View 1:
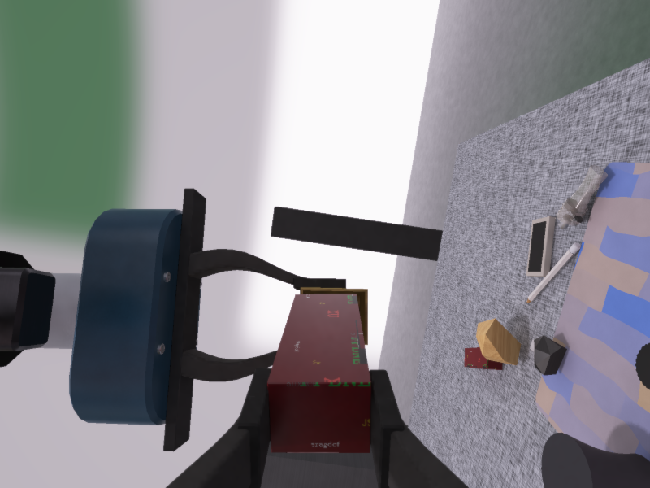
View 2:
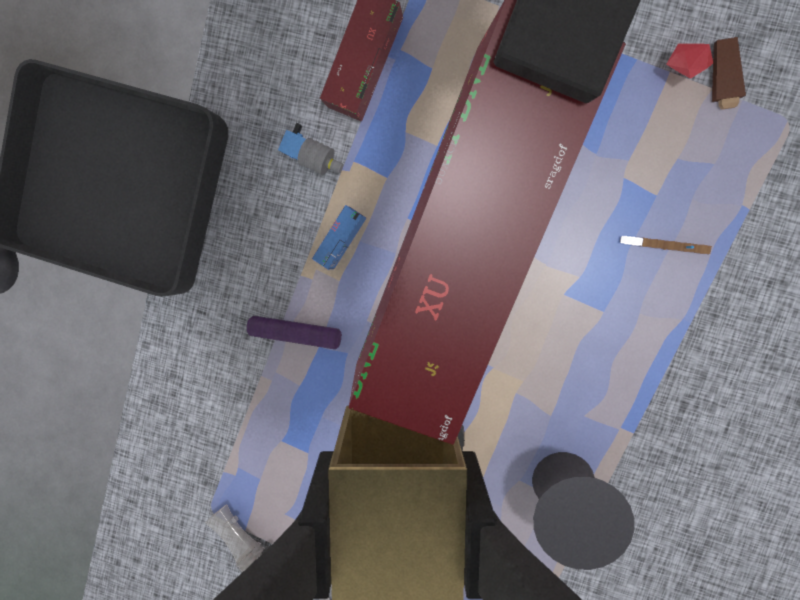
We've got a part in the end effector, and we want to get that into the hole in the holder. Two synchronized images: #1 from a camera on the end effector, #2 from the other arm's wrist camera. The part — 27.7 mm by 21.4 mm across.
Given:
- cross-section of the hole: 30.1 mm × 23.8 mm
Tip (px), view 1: [326, 316]
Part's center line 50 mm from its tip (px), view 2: [488, 178]
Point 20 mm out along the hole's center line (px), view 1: [333, 315]

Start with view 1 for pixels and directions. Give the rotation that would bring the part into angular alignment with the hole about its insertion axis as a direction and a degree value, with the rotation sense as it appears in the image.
clockwise 2 deg

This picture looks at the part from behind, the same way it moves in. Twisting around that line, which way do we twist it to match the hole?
Clockwise.
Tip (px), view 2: [398, 400]

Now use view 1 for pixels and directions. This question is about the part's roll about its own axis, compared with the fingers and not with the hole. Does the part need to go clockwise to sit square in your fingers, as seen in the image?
Yes

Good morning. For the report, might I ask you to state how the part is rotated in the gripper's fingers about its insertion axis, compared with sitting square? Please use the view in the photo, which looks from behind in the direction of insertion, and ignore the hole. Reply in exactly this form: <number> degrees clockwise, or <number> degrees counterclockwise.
2 degrees counterclockwise
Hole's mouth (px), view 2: [397, 431]

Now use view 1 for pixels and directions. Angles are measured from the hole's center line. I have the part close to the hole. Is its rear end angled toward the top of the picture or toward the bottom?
Bottom

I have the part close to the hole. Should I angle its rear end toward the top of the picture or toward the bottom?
Top
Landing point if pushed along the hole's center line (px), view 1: [326, 316]
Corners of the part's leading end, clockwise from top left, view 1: [295, 294], [356, 293], [356, 338], [296, 338]
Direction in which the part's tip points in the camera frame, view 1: [0.03, -0.20, 0.98]
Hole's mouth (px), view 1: [333, 315]
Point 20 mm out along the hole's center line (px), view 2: [397, 346]
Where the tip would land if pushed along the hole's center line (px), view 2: [398, 438]

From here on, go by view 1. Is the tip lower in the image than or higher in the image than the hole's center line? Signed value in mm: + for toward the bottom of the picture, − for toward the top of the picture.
0.2
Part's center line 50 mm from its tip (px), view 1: [322, 370]
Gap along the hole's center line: 8.7 mm

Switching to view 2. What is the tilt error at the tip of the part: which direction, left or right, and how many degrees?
Left, 21°

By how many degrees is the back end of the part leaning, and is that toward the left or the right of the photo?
21°, toward the right.
